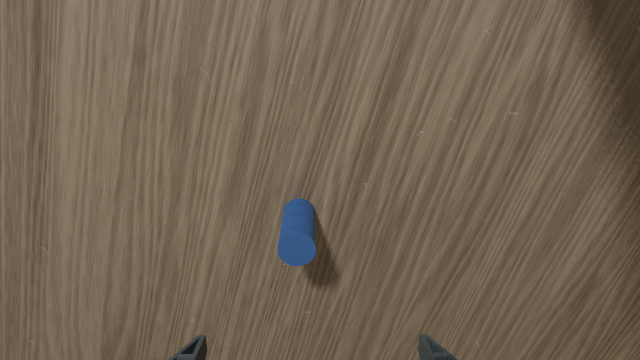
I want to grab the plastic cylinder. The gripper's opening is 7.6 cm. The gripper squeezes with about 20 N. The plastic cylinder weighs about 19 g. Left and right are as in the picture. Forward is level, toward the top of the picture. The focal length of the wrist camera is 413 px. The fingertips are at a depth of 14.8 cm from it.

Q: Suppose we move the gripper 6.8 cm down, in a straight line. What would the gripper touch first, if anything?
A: Nothing

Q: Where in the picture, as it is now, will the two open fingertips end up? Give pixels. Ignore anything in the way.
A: [238, 243] and [387, 242]
